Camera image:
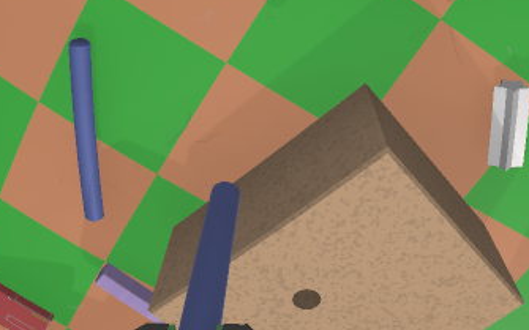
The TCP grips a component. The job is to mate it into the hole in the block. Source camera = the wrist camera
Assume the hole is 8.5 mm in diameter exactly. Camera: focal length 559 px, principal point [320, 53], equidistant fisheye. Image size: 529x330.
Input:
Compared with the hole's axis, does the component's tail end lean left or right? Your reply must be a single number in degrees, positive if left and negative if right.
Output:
0

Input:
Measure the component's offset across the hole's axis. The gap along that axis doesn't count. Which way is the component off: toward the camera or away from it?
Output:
Toward the camera, 38.1 mm.

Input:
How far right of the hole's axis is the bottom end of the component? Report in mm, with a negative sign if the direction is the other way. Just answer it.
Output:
-23.8

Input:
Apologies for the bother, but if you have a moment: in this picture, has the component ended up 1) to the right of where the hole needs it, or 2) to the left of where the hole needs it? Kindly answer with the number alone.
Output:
2

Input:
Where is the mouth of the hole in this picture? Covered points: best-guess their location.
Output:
[306, 299]

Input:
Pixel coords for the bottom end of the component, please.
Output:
[226, 192]

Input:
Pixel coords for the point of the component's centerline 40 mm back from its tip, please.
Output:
[206, 293]

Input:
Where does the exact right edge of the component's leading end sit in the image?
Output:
[236, 193]

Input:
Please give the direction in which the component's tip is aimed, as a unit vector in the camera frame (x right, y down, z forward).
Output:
[-0.05, -0.28, 0.96]

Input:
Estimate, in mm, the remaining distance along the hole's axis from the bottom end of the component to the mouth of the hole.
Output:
2.6 mm

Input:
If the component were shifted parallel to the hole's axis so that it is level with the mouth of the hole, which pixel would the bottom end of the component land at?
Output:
[227, 187]
